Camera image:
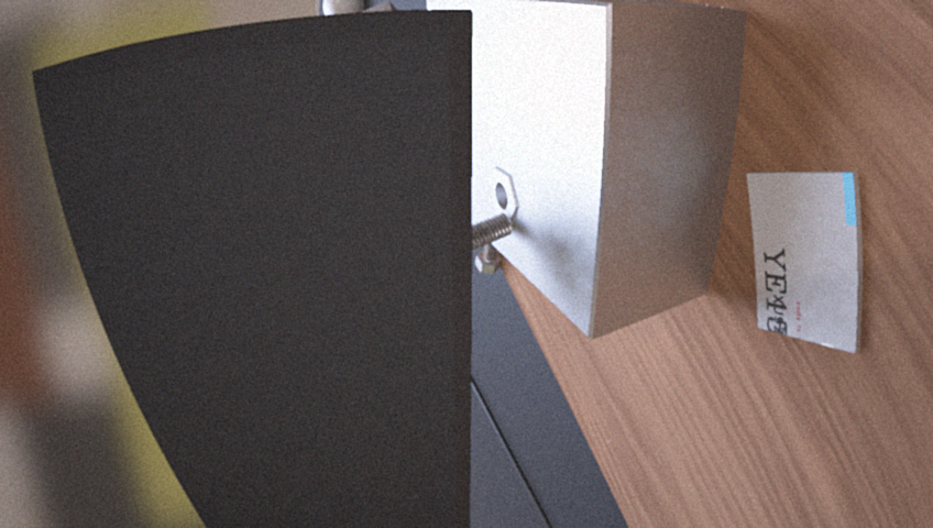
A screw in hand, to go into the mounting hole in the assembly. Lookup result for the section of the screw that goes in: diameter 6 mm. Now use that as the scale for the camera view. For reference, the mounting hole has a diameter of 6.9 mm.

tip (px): (505, 223)
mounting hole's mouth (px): (501, 196)
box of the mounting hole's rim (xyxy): [494, 181, 508, 210]
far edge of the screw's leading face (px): (500, 224)
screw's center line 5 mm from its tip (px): (487, 230)
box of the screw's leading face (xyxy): [498, 211, 513, 235]
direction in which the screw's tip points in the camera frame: [0.85, -0.36, 0.38]
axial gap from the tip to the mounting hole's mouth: 0.6 mm
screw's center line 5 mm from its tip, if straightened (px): (486, 228)
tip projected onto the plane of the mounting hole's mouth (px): (507, 223)
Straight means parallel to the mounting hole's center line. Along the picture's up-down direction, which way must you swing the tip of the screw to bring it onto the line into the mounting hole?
Downward
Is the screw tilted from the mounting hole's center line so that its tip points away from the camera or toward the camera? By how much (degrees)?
away, 5°
